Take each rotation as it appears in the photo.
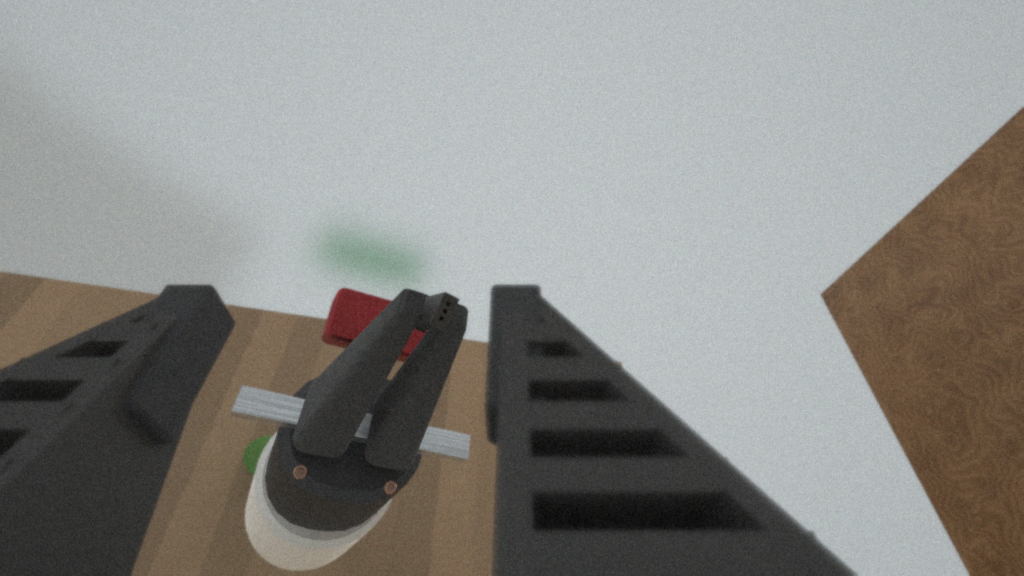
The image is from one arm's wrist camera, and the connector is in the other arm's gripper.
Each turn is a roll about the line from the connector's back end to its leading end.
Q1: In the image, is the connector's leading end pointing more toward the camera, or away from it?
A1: Toward

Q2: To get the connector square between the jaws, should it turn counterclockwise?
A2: Yes

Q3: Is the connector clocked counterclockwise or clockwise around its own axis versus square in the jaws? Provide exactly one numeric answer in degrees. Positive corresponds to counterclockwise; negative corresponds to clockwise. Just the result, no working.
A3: -9
